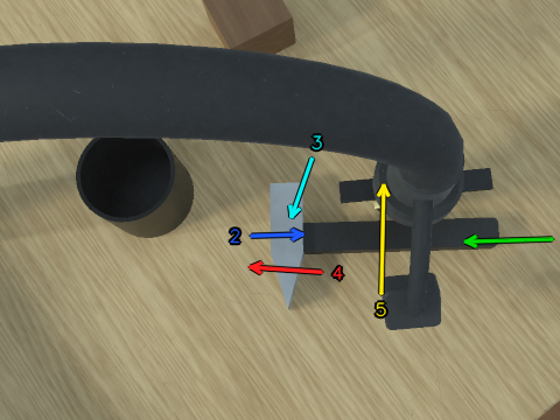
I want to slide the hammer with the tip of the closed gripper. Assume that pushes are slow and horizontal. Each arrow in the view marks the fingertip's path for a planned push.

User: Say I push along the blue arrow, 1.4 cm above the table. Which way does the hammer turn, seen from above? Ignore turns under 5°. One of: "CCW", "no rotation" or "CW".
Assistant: no rotation
